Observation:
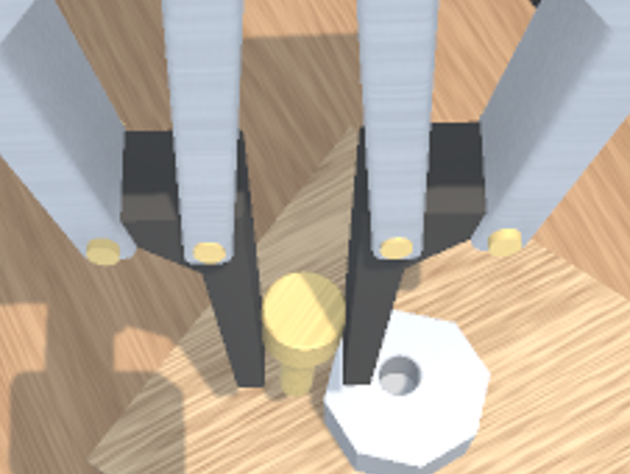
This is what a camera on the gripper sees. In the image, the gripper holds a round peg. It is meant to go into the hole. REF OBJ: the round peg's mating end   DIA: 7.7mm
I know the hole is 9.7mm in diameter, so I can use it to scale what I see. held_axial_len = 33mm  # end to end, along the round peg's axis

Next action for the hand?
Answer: Tilt the round peg's rear end 5 degrees left and 4 degrees to the near side, pivoting on its bottom. Shift the round peg 0.0239 m right and 0.0055 m to the far side. Then guide it straight in.

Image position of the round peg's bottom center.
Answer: (295, 381)

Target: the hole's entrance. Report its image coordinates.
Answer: (399, 374)

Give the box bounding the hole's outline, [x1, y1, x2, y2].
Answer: [379, 355, 420, 394]

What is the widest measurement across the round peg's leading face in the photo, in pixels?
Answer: 34

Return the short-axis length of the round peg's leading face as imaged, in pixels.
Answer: 31

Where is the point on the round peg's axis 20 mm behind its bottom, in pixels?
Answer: (300, 340)

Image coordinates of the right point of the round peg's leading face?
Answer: (312, 382)

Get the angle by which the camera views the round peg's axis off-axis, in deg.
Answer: 24

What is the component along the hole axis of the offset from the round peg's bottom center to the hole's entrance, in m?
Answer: 0.0074

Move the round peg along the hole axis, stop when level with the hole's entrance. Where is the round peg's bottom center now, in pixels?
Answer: (297, 392)

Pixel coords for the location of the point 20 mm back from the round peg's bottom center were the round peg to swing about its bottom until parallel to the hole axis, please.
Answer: (291, 345)

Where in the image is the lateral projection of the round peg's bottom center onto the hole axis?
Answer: (402, 362)

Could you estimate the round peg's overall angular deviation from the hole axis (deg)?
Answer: 6
